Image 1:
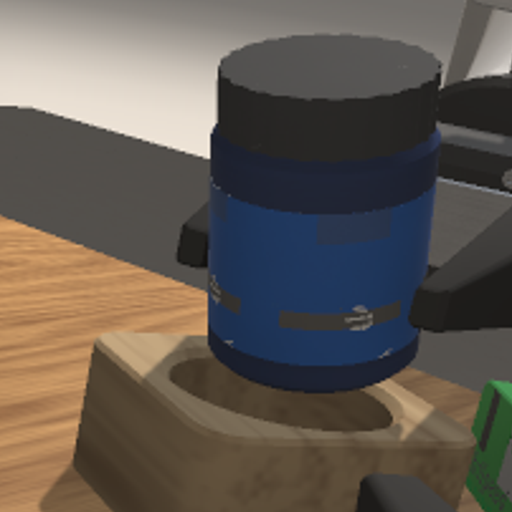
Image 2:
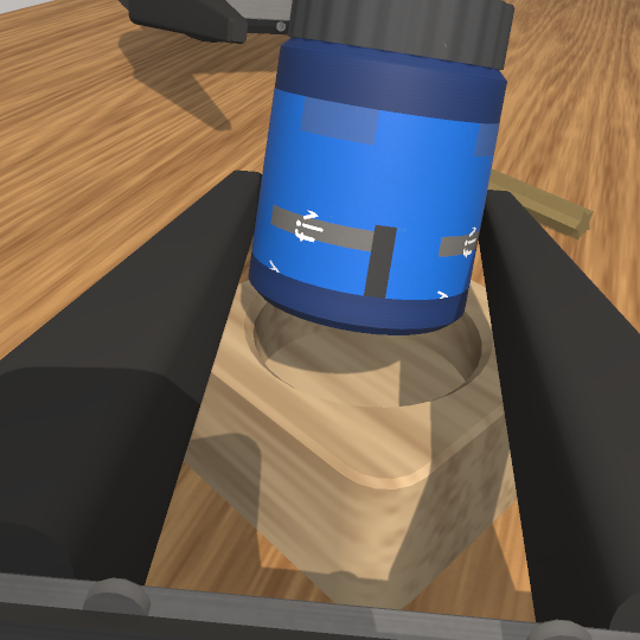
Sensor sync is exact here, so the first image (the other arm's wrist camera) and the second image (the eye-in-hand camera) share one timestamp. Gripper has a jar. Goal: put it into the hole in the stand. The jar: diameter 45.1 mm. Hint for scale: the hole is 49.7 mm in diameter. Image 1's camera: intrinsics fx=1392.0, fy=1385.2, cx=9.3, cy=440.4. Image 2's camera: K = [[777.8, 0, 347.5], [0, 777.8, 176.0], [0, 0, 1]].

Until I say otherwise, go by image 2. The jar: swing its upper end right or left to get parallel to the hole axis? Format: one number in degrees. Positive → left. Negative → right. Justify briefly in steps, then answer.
Lower end at (355, 297)
50 mm back along its center line: (394, 56)
If it were straight, that would be at (372, 63)
The difference has a component of 21.7 px right
At about 5.27 px/mm, that's 21.7 / 5.27 = 4.1 mm
Its upper end leans asin(4.1 / 50) = 5° that way, so its lower end points left
Answer: 5
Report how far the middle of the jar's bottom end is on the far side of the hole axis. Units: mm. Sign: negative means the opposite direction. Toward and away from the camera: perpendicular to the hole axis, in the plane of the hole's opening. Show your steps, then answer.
Image 2: lower end at (355, 297), hole at (368, 323)
Image 1: lower end at (310, 346), hole at (281, 385)
Let g be the gap along the axis, d the offset away from image 2's camera, and s the offset to the right in image 2
s ≈ -3.2 mm
In image 2 it looks 5.2 mm out along the axis: 0.82 g + 0.57 d + 0.01 s = 5.2
In image 1 it looks 9.7 mm out along the axis: 0.96 g - 0.27 d + 0.08 s = 9.7
Solving: g = 9.2 mm, d = -4.1 mm
Answer: -4.1
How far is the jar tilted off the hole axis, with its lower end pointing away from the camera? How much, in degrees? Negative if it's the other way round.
-15
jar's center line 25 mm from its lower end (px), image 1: (317, 242)
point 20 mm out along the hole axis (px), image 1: (301, 299)
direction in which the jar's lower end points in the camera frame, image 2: [-0.15, 0.98, 0.15]
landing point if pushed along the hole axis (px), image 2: (352, 334)
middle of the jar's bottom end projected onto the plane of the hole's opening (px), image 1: (301, 386)
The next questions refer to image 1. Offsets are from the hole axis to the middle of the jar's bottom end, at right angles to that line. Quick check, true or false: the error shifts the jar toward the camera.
False
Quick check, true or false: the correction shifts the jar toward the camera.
True
